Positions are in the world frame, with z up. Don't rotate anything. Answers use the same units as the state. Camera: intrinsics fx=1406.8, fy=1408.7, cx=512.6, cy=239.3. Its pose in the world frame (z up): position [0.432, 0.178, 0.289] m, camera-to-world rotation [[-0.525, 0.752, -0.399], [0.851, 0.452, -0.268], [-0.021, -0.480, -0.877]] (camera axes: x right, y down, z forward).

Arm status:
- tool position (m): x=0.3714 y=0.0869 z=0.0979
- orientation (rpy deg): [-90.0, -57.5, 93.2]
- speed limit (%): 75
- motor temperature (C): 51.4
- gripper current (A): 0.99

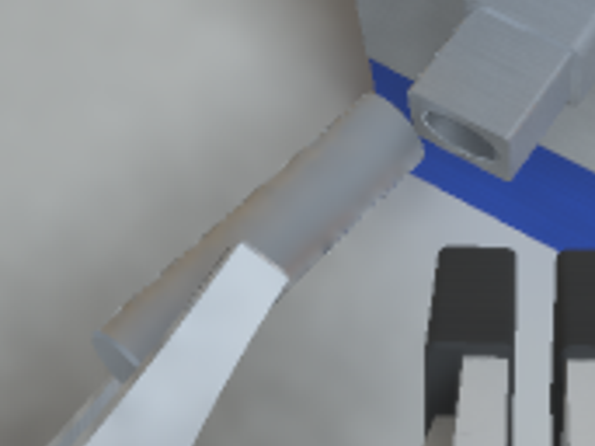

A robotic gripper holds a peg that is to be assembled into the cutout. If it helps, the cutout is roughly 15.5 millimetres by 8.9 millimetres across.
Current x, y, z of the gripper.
x=0.3714 y=0.0869 z=0.0979
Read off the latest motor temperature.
51.4 C
